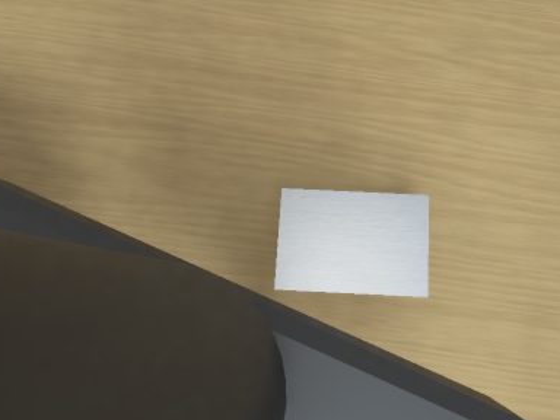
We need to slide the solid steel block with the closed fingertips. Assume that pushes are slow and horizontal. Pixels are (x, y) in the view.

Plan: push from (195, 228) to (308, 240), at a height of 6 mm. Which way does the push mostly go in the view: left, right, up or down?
right

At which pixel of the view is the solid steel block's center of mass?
(351, 244)

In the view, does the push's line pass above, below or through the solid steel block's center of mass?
Through it

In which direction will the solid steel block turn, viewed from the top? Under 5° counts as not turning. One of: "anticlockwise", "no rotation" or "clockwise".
no rotation
